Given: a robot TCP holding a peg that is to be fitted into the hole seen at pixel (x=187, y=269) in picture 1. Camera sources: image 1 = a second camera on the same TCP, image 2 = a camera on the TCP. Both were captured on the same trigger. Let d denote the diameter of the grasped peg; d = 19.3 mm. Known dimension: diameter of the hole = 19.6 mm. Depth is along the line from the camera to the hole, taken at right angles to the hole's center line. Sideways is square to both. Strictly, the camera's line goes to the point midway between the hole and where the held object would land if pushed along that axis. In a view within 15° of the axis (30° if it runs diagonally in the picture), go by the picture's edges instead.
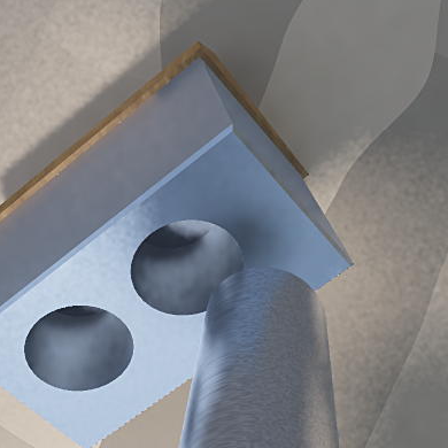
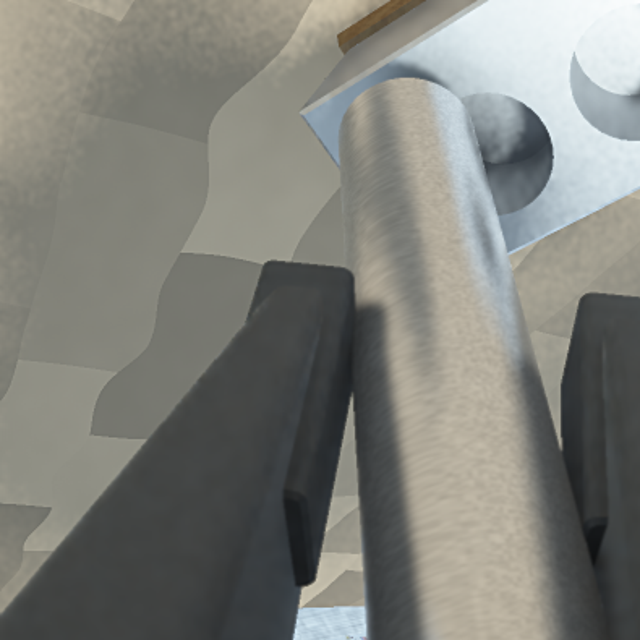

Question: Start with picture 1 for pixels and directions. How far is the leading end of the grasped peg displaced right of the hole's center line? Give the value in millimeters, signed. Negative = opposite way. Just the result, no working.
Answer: 10.0
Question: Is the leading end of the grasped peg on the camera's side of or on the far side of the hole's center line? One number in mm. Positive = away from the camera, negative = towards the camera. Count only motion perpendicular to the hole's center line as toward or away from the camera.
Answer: 6.8
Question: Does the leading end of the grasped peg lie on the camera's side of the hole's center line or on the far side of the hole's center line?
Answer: far side
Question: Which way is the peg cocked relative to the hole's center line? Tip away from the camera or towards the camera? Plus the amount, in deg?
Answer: 11° away
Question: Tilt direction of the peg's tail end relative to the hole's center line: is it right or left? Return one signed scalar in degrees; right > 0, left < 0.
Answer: -12
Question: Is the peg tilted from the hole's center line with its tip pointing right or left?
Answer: right
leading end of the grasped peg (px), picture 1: (265, 320)
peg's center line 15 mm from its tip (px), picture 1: (262, 375)
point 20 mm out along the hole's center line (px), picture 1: (205, 346)
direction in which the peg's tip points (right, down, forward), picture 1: [0.17, -0.33, 0.93]
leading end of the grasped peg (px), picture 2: (407, 142)
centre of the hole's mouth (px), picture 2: (490, 156)
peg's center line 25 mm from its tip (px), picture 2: (423, 244)
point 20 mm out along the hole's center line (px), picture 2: (476, 210)
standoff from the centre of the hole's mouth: 10.2 mm
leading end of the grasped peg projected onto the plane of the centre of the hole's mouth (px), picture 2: (418, 118)
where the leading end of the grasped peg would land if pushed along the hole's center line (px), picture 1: (251, 284)
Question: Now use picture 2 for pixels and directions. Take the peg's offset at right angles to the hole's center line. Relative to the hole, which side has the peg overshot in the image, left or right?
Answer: Left
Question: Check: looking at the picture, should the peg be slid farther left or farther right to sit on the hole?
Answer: Farther right
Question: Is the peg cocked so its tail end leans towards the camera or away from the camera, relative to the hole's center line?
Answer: away
